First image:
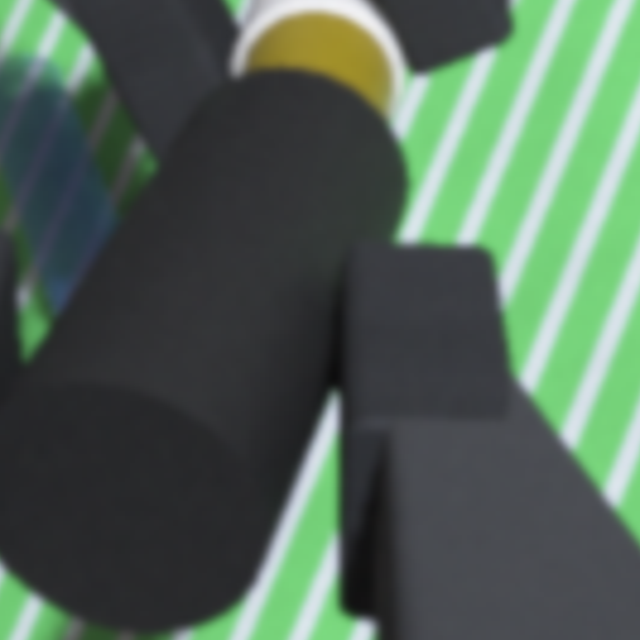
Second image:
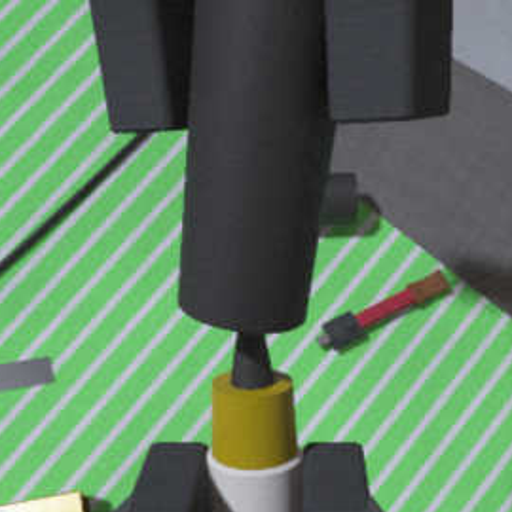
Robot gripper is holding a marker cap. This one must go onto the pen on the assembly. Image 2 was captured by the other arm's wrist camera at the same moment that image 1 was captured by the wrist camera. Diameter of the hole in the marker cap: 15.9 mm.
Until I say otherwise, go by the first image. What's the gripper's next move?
Swing the marker cap's tail end 9 degrees to the right and 3 degrees toward the viewer, pivoting on its leading end. Shift the marker cap 0.6 mm to the right and 2.4 mm away from the viewer. Then guide it straight on.
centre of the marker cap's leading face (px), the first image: x=295, y=173
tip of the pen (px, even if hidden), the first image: x=300, y=178
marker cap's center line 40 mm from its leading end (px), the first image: x=149, y=450
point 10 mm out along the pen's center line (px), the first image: x=291, y=233
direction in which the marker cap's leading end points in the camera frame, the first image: [0.19, -0.53, 0.82]
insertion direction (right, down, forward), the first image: [0.03, -0.53, 0.85]
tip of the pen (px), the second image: x=250, y=332
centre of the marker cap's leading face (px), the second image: x=242, y=310
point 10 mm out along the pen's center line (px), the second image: x=248, y=266
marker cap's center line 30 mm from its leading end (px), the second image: x=266, y=87
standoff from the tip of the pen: 4.0 mm
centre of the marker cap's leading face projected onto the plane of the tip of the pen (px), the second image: x=243, y=336
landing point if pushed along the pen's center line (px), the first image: x=299, y=152
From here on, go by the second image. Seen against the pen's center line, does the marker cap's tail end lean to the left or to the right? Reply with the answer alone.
right
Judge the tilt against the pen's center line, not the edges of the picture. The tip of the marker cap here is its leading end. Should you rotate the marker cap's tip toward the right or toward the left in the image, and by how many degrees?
Toward the right, 8°
